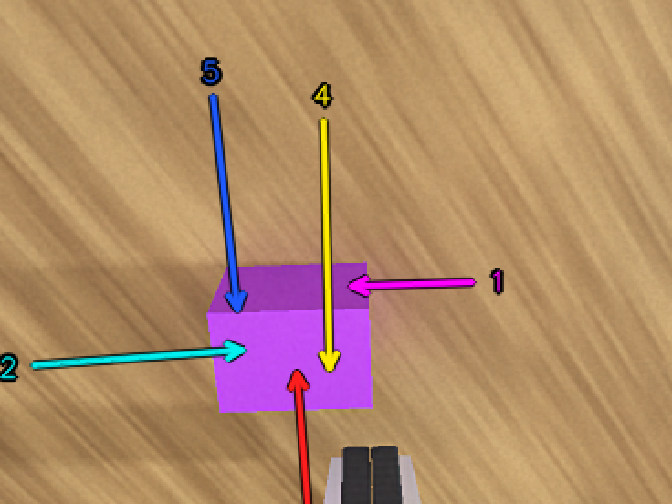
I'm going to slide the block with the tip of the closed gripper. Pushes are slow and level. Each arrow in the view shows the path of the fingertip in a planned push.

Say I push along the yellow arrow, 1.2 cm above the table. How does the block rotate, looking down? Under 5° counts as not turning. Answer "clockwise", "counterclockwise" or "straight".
clockwise
